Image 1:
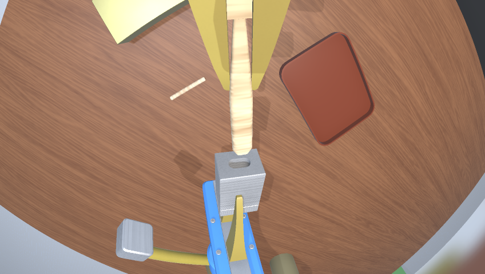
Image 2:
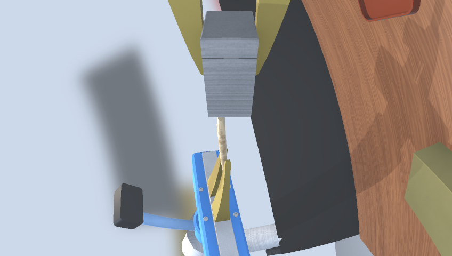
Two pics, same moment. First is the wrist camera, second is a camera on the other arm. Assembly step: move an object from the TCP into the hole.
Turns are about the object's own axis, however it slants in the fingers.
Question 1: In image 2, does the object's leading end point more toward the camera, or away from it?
toward

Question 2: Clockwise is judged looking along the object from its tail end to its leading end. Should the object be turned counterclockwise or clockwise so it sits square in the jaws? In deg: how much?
12 degrees clockwise

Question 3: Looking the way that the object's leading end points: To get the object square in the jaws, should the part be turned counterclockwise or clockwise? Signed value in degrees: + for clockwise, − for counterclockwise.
12
